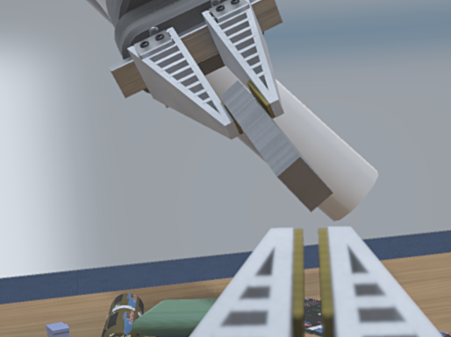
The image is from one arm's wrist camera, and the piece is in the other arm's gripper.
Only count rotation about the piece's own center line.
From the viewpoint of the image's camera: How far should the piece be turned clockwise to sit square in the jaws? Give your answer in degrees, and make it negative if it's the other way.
17

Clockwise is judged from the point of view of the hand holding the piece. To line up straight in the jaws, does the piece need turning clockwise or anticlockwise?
anticlockwise

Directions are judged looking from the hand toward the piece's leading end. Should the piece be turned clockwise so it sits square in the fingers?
no
